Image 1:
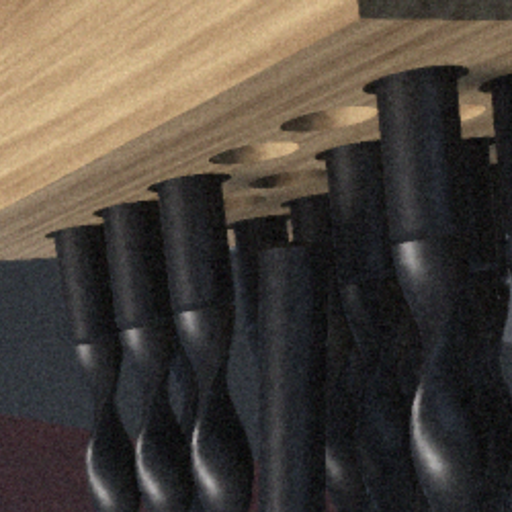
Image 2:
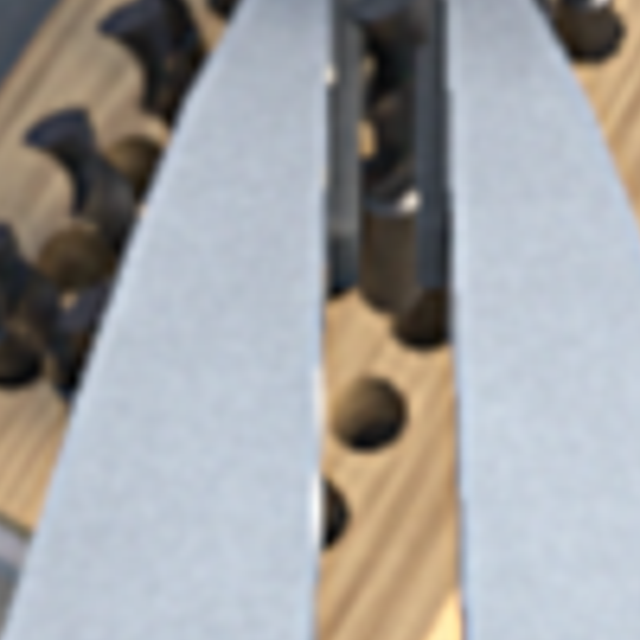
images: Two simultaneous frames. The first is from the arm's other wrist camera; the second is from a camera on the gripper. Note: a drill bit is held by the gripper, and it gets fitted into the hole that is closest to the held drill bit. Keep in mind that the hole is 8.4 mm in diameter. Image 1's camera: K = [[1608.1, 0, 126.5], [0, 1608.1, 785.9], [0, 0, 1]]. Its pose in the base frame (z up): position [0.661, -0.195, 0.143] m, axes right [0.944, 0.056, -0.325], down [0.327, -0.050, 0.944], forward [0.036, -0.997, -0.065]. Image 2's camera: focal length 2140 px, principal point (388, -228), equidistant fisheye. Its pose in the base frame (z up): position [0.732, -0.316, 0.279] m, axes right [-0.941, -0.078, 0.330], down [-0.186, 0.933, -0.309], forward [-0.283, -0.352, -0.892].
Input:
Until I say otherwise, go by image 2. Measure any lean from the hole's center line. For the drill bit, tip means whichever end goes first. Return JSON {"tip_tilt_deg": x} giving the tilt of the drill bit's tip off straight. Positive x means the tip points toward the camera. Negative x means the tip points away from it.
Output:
{"tip_tilt_deg": -2}

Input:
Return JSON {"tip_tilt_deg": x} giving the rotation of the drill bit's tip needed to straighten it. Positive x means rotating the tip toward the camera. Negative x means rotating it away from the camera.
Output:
{"tip_tilt_deg": 2}

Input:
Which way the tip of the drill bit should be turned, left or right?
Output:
It should be turned to the right.

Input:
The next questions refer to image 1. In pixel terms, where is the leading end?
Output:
(293, 245)

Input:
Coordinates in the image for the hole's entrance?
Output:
(253, 153)

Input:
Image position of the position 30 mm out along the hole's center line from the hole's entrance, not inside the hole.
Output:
(290, 480)

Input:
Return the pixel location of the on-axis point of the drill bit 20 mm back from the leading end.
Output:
(292, 463)

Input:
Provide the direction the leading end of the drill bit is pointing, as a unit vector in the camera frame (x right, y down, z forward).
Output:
[-0.01, -0.98, -0.18]

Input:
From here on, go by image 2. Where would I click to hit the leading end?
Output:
(388, 288)

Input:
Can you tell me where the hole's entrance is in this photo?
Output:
(425, 315)

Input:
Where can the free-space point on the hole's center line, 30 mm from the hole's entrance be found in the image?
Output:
(390, 202)

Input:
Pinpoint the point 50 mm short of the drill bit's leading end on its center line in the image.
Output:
(389, 63)

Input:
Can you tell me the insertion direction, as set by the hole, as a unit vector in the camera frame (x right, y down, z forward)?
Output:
[0.12, 0.56, 0.82]

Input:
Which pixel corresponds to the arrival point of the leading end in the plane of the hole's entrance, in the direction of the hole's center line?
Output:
(399, 317)

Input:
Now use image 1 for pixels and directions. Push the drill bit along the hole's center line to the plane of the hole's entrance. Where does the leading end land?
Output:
(283, 149)
